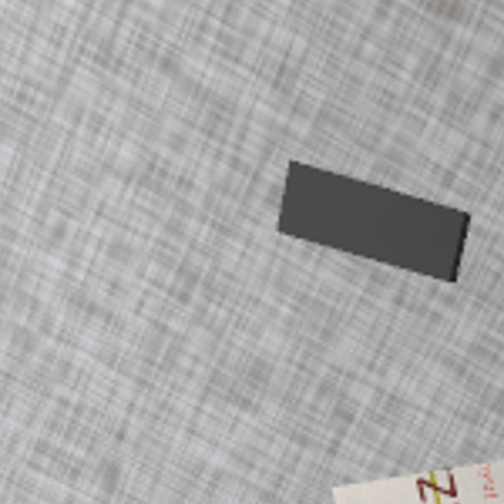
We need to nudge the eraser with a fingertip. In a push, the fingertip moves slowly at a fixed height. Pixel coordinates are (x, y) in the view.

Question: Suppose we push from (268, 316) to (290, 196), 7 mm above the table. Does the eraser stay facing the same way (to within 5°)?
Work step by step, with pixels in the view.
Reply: In the view, it goes mostly up.
The center of mass is at (375, 222).
The push's line passes left of the center of mass.
Pushing up, left of the center of mass, turns it clockwise.
Answer: No
